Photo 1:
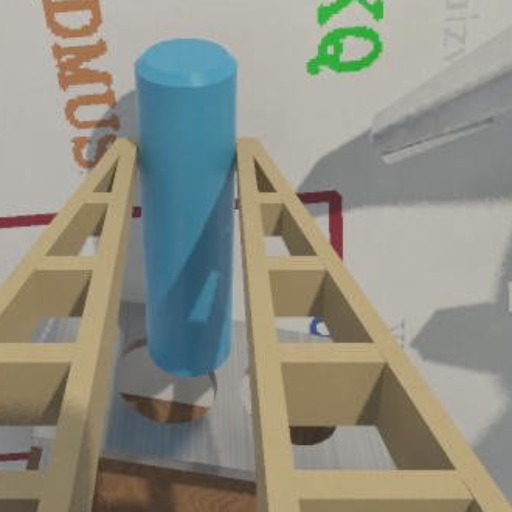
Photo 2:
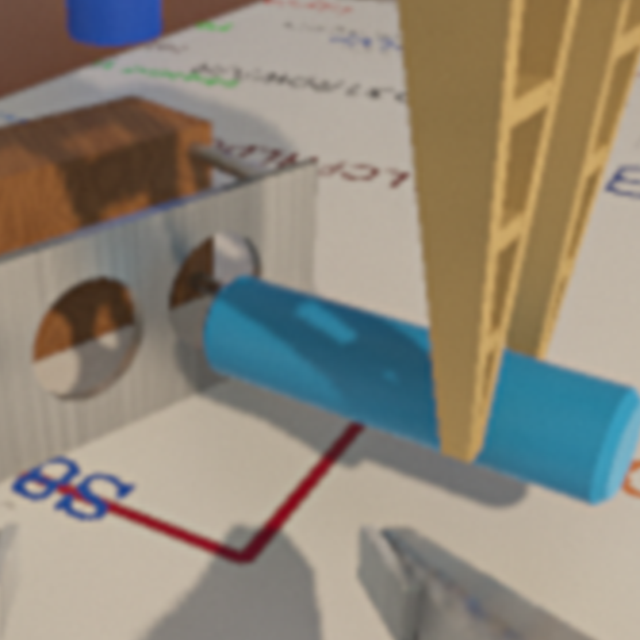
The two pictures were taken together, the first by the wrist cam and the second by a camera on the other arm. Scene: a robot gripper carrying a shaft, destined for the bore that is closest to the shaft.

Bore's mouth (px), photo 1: [166, 377]
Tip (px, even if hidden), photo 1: [189, 348]
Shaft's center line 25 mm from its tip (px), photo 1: [188, 272]
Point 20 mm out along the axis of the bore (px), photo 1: [183, 320]
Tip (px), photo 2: [227, 321]
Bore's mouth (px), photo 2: [216, 291]
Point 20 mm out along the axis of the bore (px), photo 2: [279, 323]
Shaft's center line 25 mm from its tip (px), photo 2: [329, 354]
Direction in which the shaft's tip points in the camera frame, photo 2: [-0.80, -0.29, 0.53]
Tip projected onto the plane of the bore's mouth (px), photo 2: [202, 308]
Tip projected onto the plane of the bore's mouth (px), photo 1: [182, 371]
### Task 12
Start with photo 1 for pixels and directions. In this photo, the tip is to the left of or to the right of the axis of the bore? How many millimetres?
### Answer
3.5 mm right
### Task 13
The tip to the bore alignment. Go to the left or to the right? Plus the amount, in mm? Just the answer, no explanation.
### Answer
3.5 mm left
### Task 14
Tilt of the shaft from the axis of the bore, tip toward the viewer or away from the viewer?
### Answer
Away
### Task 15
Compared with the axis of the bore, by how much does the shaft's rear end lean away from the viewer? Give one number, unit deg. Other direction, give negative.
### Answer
-3.4
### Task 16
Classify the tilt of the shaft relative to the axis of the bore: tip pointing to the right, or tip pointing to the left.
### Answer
Right
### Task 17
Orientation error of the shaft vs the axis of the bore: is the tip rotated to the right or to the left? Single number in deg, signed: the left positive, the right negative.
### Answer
-13.1
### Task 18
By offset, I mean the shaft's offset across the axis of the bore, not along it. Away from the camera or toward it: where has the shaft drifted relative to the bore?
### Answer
Away from it
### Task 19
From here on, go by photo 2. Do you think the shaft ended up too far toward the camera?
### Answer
Yes
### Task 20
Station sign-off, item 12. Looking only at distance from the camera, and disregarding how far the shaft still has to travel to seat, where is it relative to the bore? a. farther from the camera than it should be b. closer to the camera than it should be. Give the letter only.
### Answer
b
